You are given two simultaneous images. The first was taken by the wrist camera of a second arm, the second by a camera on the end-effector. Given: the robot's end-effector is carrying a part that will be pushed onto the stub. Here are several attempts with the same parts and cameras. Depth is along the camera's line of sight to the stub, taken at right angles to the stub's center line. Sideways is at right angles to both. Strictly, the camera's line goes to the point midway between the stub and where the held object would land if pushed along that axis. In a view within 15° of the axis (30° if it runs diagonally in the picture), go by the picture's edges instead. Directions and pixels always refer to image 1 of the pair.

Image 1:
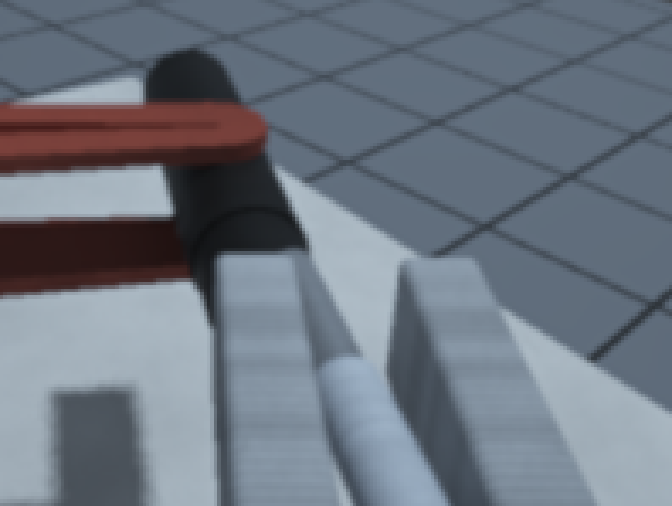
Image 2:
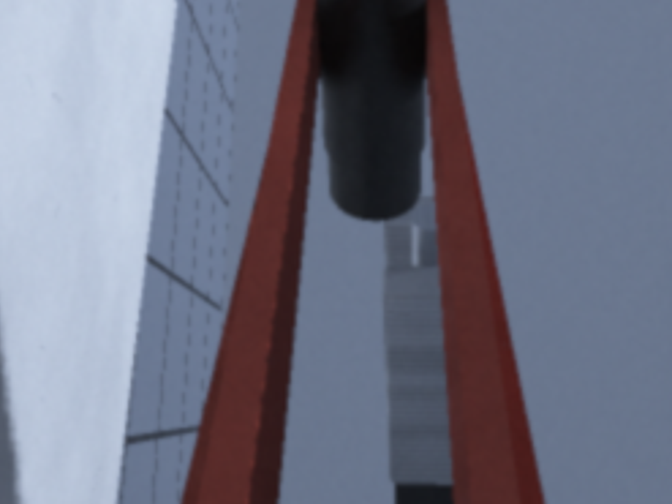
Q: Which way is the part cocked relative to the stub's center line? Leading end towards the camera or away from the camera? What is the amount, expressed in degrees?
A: away, 1°
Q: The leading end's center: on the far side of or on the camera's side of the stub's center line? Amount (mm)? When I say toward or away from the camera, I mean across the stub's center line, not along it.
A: far side, 8.7 mm
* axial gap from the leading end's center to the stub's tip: 7.9 mm

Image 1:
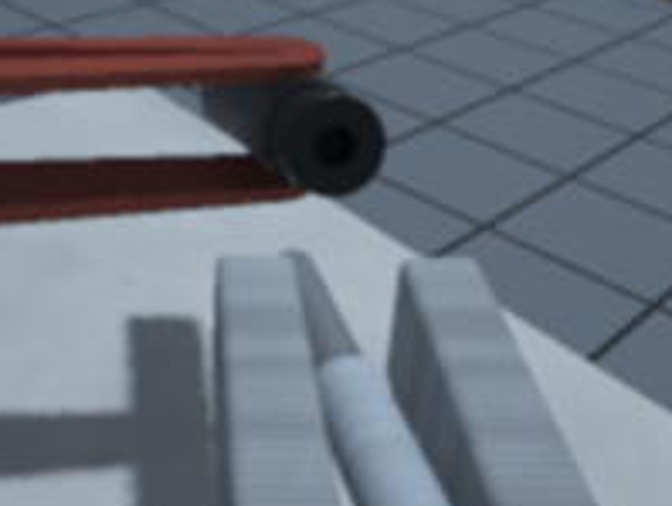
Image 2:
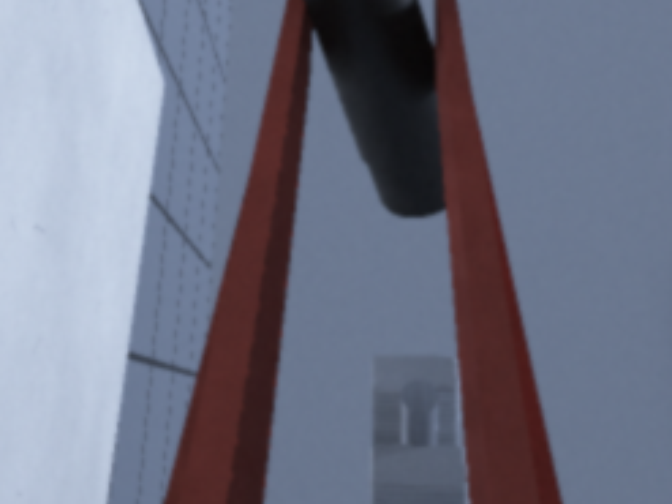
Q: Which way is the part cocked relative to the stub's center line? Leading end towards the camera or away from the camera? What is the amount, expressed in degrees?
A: towards, 13°
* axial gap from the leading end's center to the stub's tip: 35.1 mm
